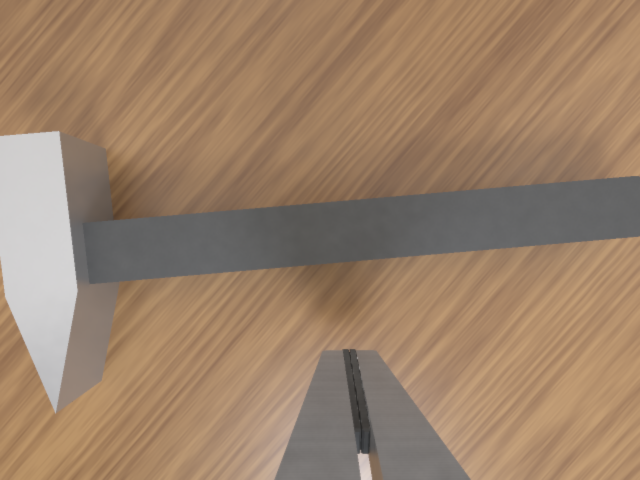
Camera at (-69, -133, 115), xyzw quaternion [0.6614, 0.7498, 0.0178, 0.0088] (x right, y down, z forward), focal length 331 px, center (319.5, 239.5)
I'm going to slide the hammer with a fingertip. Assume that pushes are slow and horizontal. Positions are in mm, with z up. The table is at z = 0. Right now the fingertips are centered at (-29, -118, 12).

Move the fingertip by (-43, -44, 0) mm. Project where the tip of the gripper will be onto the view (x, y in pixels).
(227, 204)

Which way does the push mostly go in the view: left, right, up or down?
up

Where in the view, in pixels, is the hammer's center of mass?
(101, 244)

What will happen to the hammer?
It slides, and turns counterclockwise by about 25° (seen from above).

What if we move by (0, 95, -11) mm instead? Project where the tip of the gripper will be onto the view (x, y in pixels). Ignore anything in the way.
(609, 377)
